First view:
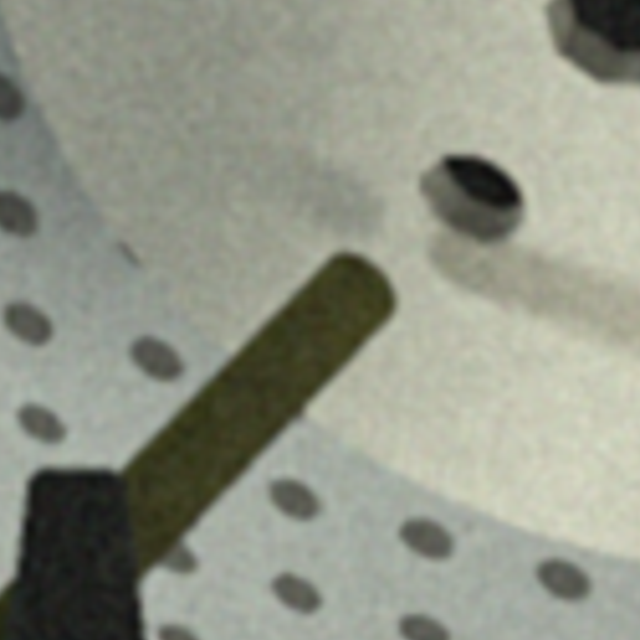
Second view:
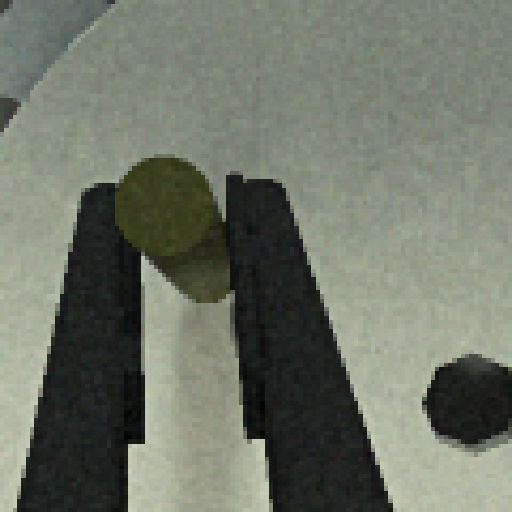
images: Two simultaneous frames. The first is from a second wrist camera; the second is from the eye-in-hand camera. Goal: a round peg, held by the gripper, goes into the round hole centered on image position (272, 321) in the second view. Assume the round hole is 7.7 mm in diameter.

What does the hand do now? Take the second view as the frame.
Swing the round peg's back end 11.1° toward the bottom of the picture, pivoting on its tip. Move the round peg 6 mm to the right and 6 mm toward the bottom of the picture. Then guide it straight in.
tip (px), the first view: (360, 287)
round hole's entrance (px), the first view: (473, 199)
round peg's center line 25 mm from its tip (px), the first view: (159, 495)
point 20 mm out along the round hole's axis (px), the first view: (373, 378)
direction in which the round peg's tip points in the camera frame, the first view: [0.61, -0.61, 0.51]
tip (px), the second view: (206, 268)
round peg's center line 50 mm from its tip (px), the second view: (171, 216)
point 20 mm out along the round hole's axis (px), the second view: (269, 357)
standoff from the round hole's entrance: 6 mm
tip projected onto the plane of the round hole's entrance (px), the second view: (209, 259)
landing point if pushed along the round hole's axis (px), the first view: (392, 233)
